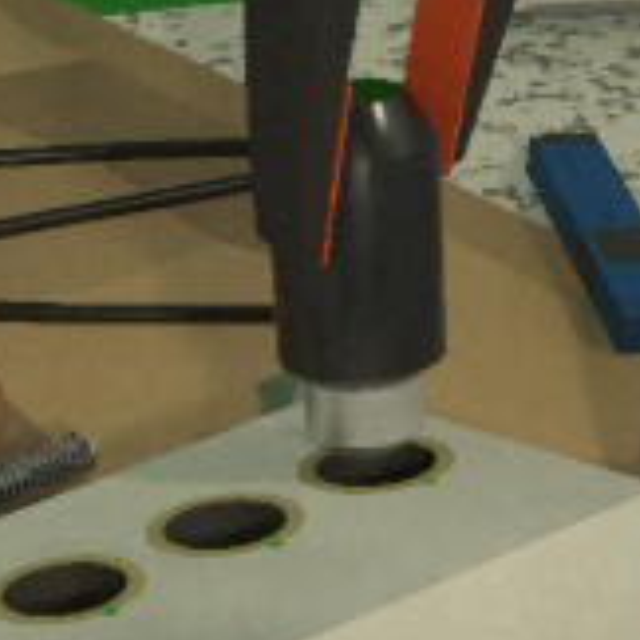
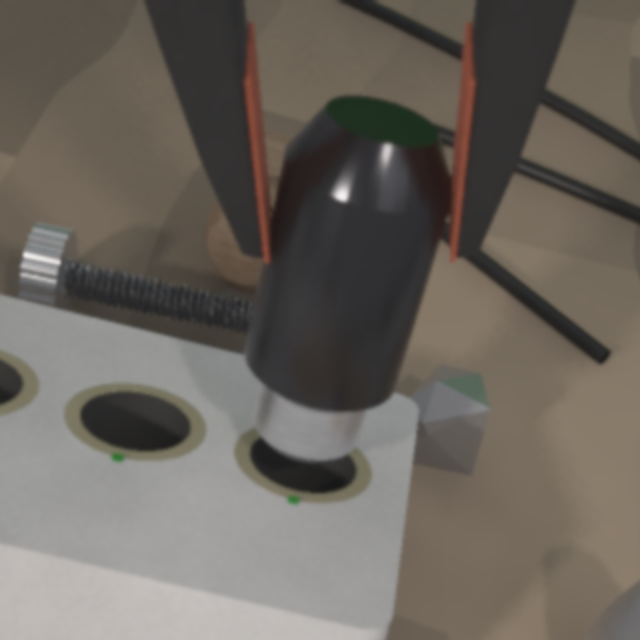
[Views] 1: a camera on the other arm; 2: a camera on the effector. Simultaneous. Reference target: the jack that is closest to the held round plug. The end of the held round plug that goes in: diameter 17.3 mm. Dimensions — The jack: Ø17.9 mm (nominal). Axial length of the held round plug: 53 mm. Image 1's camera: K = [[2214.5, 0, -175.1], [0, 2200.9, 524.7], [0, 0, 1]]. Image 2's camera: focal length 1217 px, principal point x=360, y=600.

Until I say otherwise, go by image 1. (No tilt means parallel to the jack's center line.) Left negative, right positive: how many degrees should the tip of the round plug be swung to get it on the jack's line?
2.7°

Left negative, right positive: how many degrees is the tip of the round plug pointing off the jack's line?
-2.7°

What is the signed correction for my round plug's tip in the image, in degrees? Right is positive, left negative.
2.7°

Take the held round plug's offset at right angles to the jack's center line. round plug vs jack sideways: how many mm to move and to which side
1 mm, right

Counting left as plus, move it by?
-1 mm

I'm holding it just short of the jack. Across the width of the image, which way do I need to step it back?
To the right.
